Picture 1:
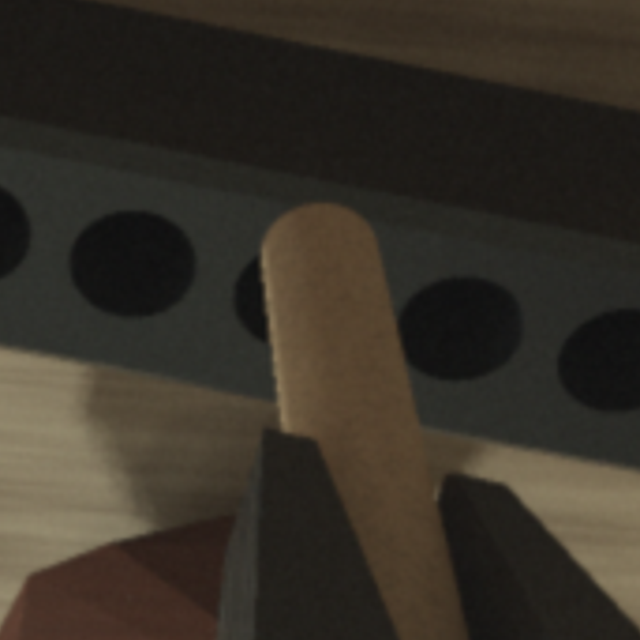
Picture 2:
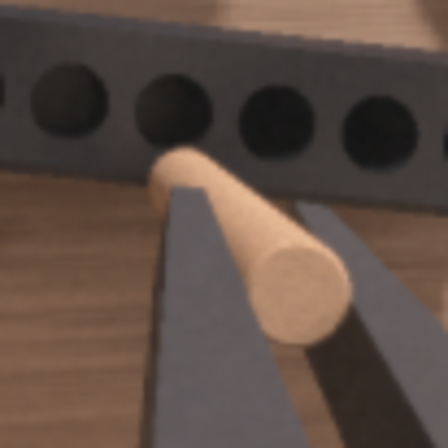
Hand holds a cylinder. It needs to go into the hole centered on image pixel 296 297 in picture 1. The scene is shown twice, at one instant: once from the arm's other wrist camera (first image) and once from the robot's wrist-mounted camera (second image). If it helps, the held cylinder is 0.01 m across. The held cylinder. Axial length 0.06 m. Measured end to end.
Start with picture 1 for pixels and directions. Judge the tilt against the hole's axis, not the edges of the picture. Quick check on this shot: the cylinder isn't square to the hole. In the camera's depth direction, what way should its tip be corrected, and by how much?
Toward the camera, 2°
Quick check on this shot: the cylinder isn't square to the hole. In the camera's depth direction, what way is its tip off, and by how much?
Away from the camera, 2°
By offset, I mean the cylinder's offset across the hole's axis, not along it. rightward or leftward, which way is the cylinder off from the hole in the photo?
rightward
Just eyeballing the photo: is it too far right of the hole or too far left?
It's too far right.
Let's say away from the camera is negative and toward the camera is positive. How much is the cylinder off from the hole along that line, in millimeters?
+9.3 mm
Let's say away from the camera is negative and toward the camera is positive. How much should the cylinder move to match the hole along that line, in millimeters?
-9.3 mm
